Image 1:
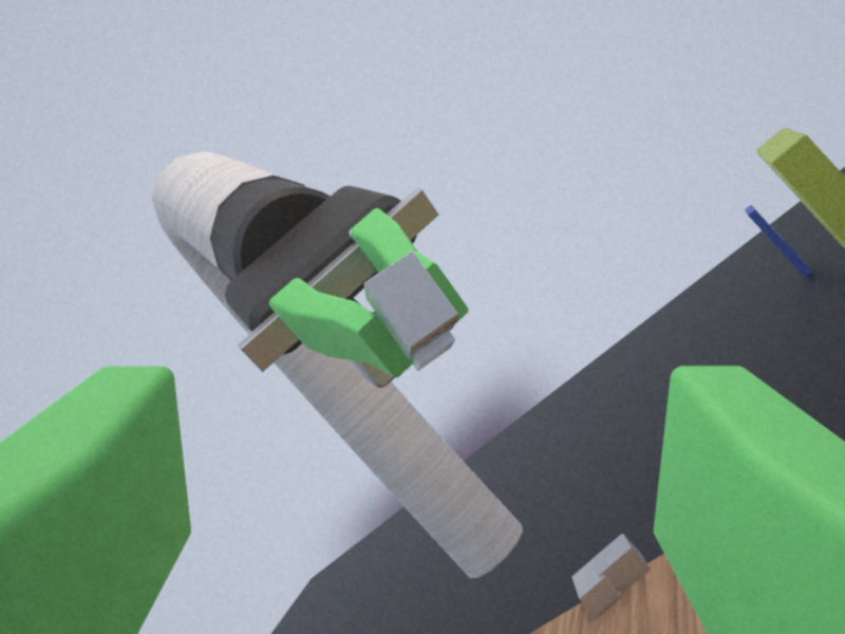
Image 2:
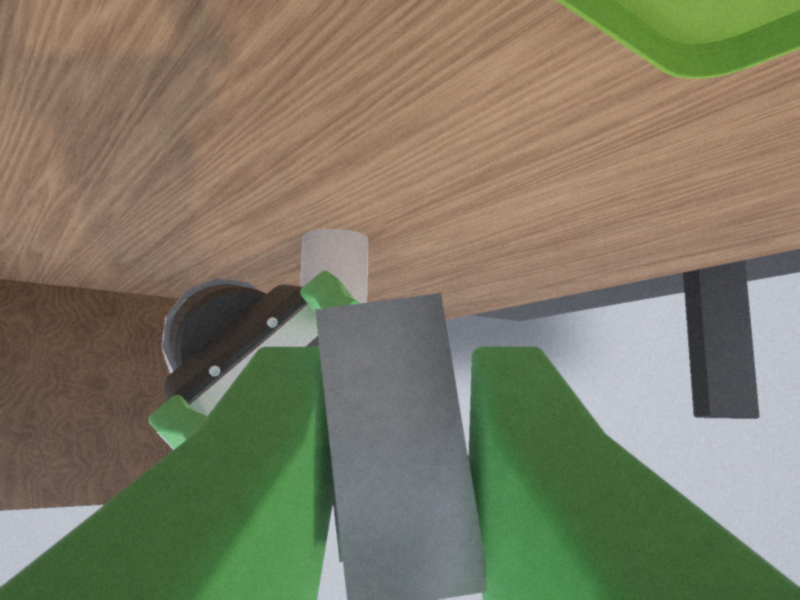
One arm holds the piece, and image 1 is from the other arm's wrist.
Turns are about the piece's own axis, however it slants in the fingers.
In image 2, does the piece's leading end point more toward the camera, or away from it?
away

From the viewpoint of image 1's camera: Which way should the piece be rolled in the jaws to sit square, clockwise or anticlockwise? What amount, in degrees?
anticlockwise, 8°

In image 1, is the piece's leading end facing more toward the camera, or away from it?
toward
